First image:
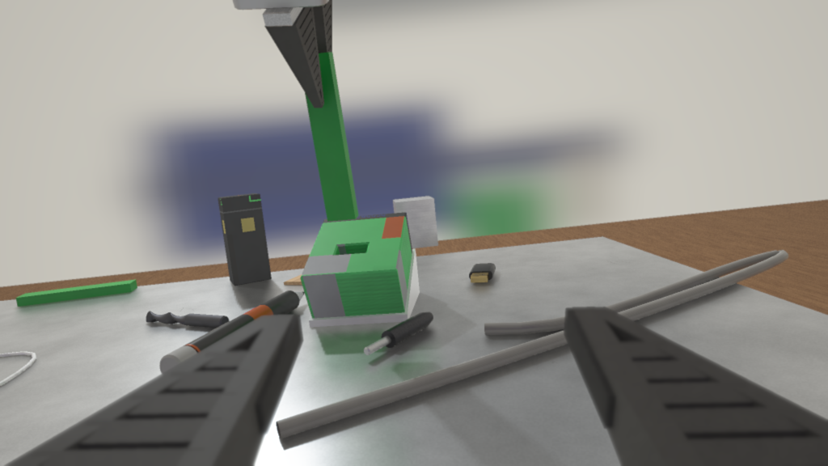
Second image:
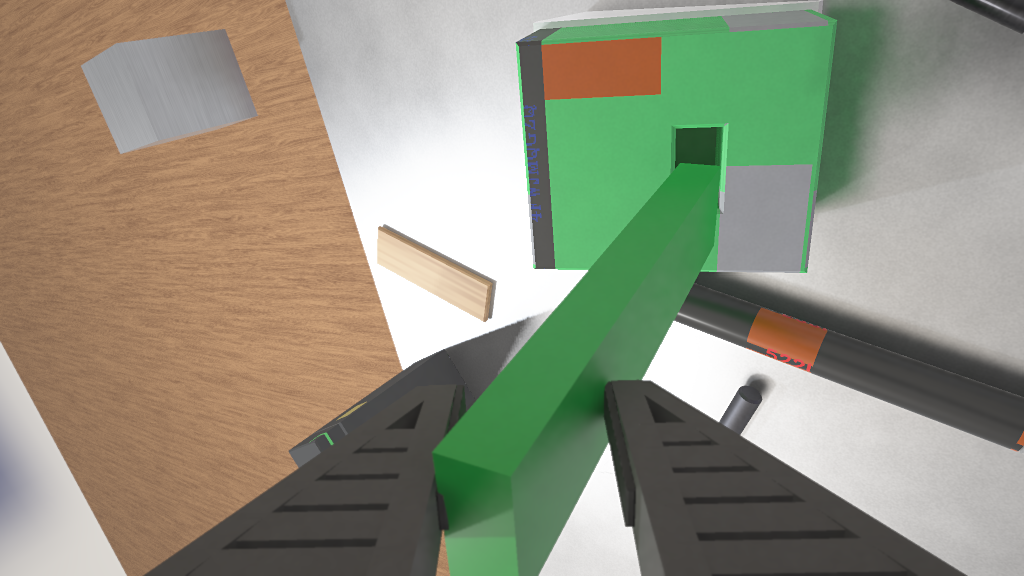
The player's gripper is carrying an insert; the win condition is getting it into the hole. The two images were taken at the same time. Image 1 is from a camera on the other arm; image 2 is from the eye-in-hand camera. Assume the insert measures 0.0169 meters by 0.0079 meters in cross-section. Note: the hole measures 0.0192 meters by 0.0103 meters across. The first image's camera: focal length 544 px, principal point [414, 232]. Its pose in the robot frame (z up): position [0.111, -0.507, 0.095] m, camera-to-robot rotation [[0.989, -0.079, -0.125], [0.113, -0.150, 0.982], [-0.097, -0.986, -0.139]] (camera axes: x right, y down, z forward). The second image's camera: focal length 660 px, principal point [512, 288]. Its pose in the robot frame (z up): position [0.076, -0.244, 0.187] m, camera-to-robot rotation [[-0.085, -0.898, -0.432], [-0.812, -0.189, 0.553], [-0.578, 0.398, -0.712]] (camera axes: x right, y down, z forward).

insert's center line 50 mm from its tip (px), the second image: [620, 320]
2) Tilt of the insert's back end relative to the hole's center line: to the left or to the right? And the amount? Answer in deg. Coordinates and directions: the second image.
left, 14°
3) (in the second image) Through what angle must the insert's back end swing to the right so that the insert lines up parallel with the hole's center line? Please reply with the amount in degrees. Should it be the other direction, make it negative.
14
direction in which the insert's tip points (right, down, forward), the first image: [0.12, 0.95, 0.29]
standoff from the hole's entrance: 20.8 mm
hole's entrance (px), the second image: [698, 170]
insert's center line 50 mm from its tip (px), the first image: [328, 133]
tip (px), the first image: [343, 218]
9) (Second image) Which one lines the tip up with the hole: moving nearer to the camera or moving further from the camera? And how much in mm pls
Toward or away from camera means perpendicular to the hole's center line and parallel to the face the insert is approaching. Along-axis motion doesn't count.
nearer, 1.0 mm
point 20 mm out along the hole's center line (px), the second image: [700, 198]
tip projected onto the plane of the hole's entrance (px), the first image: [350, 248]
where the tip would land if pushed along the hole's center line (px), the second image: [694, 175]
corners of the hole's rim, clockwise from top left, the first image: [337, 245], [368, 242], [365, 252], [334, 254]
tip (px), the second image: [697, 204]
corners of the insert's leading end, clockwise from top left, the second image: [680, 162], [721, 166], [713, 245], [675, 240]
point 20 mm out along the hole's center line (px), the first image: [345, 220]
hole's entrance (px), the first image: [351, 248]
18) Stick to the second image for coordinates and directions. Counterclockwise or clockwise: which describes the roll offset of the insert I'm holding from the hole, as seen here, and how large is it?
Clockwise, 2°.
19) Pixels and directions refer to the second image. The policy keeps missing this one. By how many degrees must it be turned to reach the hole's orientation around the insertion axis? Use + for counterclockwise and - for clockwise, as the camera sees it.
2°
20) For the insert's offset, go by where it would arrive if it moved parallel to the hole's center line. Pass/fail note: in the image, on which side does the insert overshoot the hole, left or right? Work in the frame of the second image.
Left
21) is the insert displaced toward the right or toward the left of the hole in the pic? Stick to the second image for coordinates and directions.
toward the left
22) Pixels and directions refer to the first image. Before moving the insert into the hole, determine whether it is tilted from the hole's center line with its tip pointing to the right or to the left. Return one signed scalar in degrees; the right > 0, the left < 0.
-3
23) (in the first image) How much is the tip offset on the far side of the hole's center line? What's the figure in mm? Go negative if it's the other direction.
1.0
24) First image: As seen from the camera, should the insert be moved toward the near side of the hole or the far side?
near
